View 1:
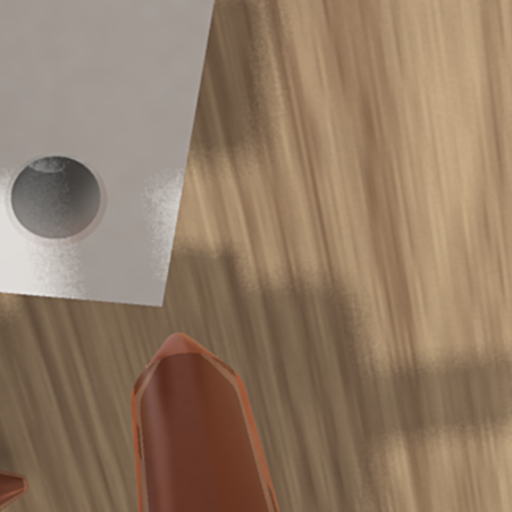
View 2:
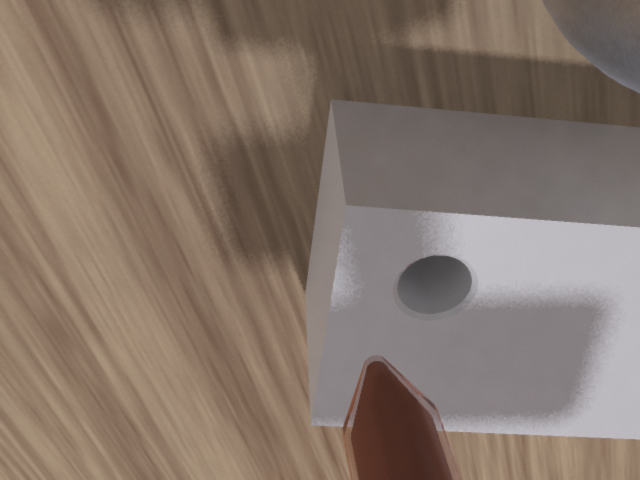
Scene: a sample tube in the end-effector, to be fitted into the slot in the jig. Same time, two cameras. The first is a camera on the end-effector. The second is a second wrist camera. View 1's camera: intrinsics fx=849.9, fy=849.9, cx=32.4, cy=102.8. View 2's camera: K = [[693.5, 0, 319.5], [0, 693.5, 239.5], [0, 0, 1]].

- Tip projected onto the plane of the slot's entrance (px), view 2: (358, 255)
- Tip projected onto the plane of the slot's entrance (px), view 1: (148, 247)

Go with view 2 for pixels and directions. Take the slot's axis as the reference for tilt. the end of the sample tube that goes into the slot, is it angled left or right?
left

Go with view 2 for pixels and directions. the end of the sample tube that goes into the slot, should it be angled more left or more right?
right
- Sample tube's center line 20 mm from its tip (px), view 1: (200, 472)

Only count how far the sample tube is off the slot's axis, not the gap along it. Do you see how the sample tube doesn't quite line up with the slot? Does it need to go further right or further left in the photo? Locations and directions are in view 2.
It needs to go further right.

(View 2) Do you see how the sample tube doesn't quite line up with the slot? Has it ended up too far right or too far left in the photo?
It's ended up too far left.
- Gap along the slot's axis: 23.4 mm
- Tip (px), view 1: (178, 343)
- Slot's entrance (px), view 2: (435, 288)
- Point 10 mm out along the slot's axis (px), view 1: (58, 233)
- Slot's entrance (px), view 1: (56, 200)
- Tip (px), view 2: (374, 363)
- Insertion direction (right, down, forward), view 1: [-0.01, -0.29, 0.96]
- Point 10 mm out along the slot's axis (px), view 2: (447, 330)
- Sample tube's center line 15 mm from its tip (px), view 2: (399, 460)

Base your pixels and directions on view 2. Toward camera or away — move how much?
9.9 mm away from the camera.

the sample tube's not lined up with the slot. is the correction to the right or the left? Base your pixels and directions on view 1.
to the left

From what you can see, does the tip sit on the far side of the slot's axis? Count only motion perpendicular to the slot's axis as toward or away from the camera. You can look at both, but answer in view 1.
Yes

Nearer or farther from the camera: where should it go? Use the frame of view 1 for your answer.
nearer

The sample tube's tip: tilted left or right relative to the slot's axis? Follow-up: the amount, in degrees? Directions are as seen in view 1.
Right, 4.2 degrees

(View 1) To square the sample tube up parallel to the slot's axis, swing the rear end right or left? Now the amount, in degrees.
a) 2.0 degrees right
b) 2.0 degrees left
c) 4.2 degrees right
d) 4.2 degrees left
c
